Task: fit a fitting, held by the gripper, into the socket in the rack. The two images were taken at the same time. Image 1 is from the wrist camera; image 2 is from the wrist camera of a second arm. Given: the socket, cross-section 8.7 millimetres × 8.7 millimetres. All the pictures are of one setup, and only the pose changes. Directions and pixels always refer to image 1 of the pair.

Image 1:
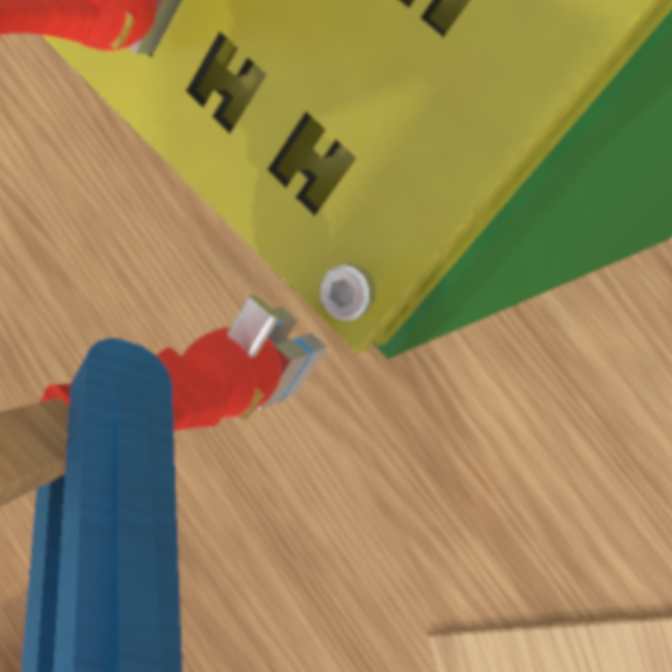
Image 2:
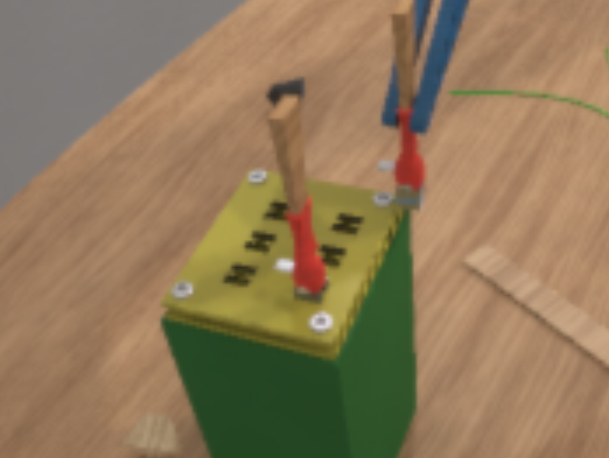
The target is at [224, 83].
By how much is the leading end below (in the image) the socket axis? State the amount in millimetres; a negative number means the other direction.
+33.3

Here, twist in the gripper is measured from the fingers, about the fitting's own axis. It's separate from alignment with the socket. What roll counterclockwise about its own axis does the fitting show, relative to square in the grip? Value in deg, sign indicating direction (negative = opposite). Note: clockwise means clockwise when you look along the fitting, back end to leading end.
+5.0

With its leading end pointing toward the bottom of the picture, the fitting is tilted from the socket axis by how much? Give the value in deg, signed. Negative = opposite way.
0.0

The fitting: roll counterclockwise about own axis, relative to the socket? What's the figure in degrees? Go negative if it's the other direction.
+5.0

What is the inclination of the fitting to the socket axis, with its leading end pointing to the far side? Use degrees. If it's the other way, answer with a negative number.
0.0

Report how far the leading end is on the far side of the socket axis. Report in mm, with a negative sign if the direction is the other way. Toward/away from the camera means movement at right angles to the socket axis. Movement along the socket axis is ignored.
-4.7

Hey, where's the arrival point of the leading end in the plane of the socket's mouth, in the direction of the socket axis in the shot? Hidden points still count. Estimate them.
[301, 345]

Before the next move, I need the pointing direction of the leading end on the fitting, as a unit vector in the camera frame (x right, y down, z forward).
[0.67, -0.26, 0.69]

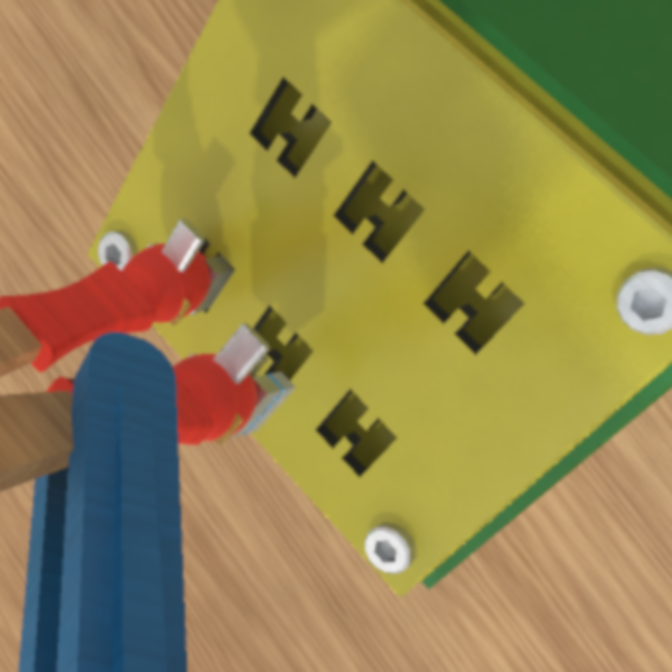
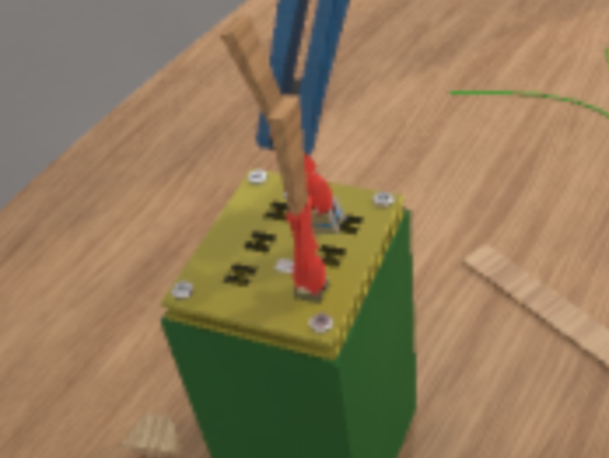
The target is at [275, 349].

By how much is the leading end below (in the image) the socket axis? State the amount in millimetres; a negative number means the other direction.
+3.4

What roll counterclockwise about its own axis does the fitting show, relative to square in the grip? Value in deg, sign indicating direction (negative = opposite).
+0.1

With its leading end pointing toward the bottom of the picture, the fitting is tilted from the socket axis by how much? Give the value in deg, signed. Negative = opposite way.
+6.7

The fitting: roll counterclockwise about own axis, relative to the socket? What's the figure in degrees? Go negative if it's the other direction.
+1.1

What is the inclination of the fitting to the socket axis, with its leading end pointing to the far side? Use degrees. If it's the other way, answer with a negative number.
+15.0

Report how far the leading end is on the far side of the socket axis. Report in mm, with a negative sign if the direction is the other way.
-2.0

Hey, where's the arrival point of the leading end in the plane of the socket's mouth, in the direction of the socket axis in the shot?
[296, 367]

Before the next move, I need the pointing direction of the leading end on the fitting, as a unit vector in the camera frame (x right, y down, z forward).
[0.57, -0.13, 0.81]

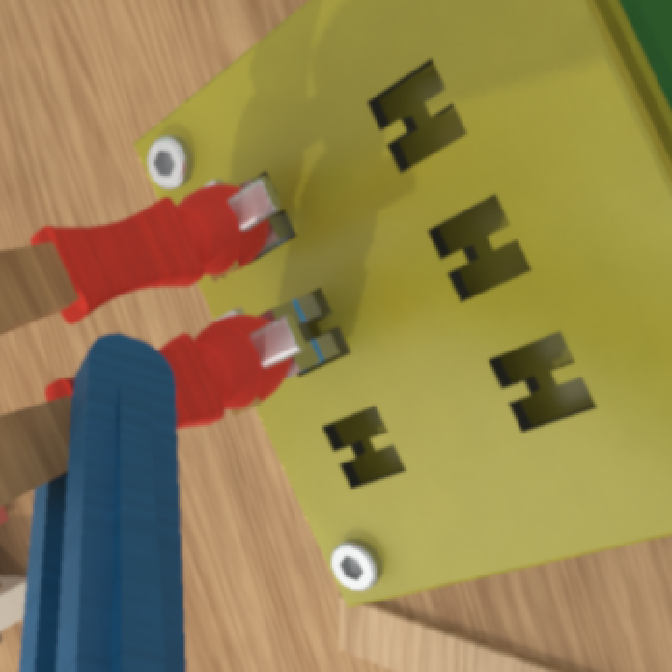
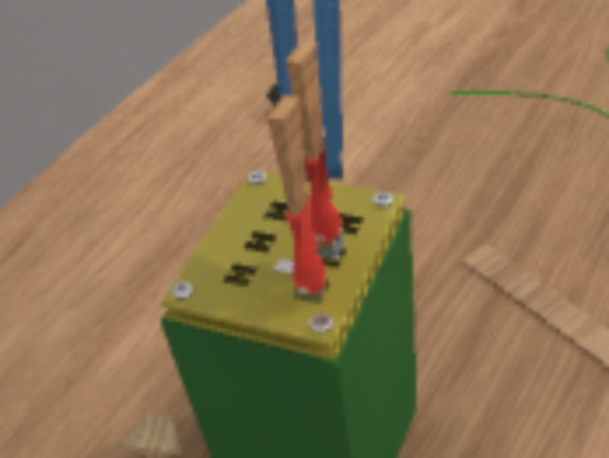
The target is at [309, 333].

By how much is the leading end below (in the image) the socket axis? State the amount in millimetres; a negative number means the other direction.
-0.1

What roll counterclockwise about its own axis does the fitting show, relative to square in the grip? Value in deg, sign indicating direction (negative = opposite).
-23.0

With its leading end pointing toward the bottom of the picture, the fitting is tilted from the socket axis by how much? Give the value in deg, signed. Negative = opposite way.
0.0

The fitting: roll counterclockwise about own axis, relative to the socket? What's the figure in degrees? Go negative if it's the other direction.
0.0

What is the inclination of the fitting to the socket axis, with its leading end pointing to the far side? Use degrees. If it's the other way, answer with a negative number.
+0.3

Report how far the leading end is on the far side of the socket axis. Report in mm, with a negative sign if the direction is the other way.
-0.4

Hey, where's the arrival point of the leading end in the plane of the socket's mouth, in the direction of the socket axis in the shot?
[311, 331]

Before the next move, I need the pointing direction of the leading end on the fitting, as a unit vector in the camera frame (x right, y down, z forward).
[0.71, -0.30, 0.64]

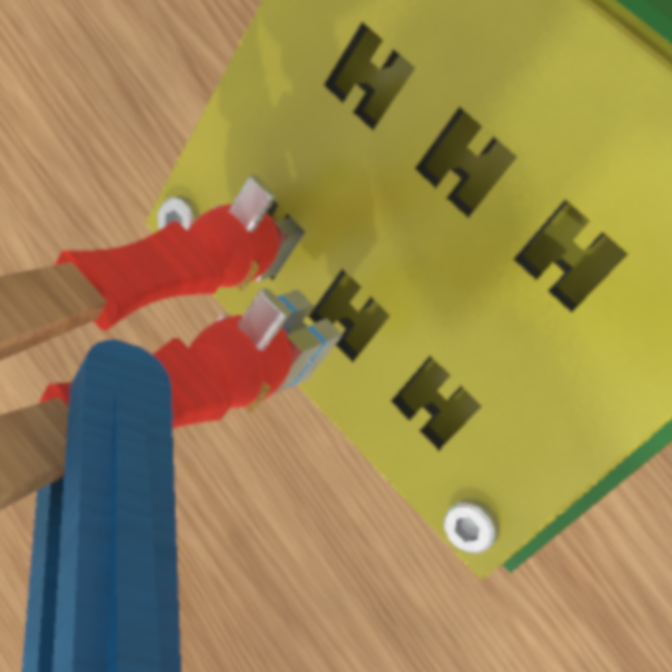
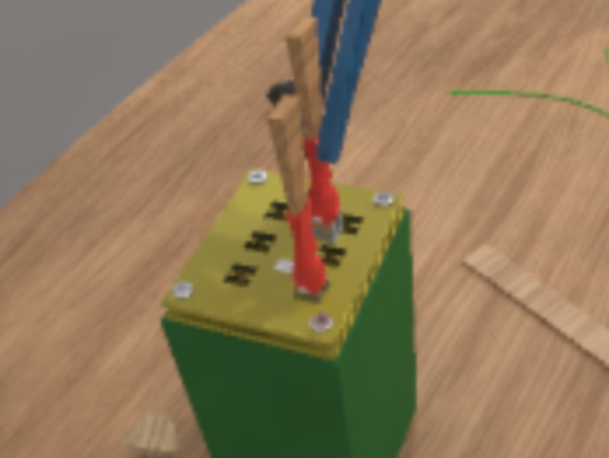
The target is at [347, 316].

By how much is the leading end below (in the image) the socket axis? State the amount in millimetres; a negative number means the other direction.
0.0

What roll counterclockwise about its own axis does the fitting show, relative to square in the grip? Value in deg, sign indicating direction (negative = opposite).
0.0

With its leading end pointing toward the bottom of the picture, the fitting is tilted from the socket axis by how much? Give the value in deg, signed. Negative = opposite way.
0.0

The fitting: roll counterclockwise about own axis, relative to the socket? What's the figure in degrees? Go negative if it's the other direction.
0.0

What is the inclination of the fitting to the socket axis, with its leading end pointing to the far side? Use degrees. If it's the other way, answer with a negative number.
0.0

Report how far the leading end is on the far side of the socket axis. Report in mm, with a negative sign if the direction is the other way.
0.0

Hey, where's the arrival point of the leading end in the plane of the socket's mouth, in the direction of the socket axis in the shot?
[347, 316]

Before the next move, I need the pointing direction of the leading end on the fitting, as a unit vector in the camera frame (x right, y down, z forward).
[0.71, -0.31, 0.63]
